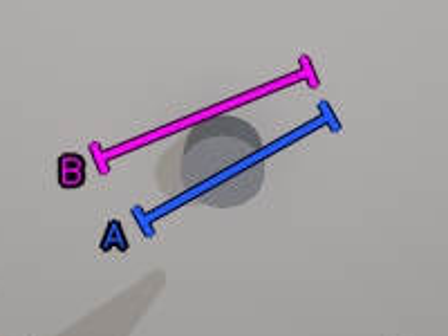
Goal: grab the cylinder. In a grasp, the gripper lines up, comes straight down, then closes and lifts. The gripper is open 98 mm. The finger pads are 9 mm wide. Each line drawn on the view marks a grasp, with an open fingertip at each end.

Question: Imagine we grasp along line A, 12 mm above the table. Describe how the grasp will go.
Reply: It's held firmly, and lifts cleanly.
